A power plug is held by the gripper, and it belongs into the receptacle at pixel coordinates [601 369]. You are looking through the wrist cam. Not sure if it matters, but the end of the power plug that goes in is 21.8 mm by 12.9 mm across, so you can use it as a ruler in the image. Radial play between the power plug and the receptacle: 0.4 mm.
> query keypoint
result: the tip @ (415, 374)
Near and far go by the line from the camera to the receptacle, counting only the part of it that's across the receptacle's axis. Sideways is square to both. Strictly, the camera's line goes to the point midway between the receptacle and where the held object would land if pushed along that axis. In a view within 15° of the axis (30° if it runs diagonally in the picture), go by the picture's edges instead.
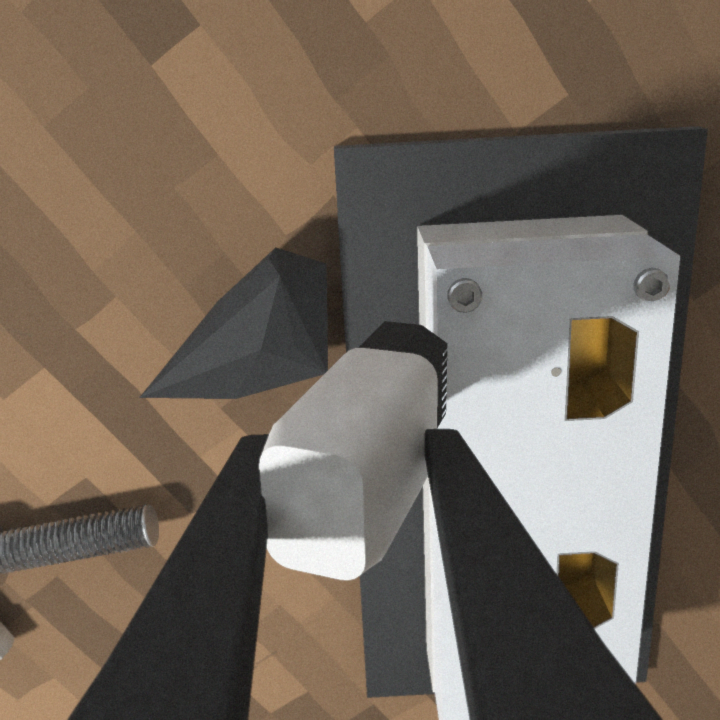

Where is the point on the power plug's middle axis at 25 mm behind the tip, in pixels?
(375, 429)
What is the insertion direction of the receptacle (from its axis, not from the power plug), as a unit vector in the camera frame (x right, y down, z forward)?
[-0.02, -0.38, 0.93]
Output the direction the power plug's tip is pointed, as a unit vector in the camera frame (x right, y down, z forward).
[0.34, -0.37, 0.86]
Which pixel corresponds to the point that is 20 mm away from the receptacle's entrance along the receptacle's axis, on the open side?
(634, 410)
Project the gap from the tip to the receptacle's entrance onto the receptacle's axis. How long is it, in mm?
6.1 mm
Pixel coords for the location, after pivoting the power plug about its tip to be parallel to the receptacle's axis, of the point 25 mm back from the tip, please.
(428, 432)
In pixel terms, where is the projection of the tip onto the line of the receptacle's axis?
(610, 380)
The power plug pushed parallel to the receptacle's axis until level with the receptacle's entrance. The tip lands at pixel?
(413, 363)
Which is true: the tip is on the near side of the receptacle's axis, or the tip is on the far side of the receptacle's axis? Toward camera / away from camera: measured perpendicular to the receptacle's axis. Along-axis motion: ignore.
near side
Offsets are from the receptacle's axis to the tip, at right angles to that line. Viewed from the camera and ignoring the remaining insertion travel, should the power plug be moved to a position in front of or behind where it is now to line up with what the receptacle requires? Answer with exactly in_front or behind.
behind
